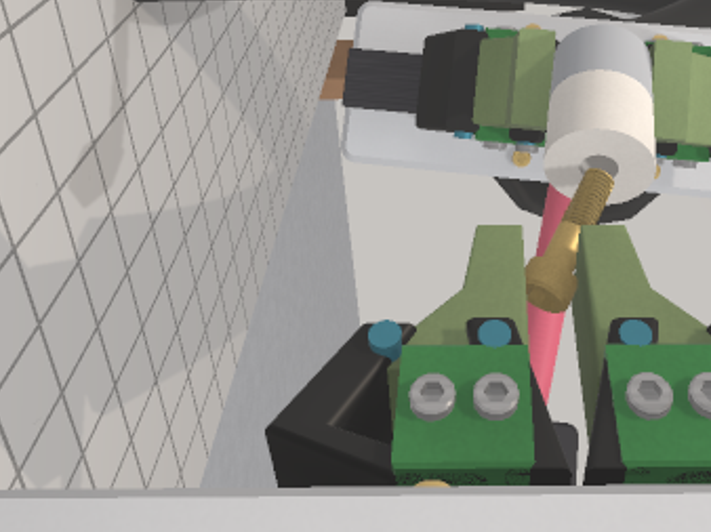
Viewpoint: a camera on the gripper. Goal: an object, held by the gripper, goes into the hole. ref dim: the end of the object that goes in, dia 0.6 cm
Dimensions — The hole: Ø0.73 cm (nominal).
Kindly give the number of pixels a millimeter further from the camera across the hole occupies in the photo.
3.6
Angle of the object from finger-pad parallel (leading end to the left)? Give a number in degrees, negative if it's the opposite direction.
-27
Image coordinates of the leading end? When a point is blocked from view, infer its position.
[600, 177]
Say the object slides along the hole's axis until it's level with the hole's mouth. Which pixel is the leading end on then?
[600, 173]
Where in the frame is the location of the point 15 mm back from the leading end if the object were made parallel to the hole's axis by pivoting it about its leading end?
[598, 243]
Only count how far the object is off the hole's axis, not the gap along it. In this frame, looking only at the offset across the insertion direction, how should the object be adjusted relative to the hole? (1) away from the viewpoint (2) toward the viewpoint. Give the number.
2
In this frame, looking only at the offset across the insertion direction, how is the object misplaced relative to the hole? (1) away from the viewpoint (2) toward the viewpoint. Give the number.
1
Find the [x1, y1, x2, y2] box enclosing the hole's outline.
[579, 155, 618, 181]
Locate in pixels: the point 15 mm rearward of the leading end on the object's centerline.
[568, 242]
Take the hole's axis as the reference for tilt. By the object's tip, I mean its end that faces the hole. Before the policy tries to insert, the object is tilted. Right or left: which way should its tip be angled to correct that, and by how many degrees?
Left, 20 degrees
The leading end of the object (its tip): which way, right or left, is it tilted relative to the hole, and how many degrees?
Right, 20°
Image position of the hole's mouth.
[599, 168]
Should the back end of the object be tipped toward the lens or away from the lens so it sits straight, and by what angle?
Toward the lens, 6°
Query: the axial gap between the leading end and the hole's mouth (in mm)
1
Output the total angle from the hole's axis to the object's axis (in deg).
21
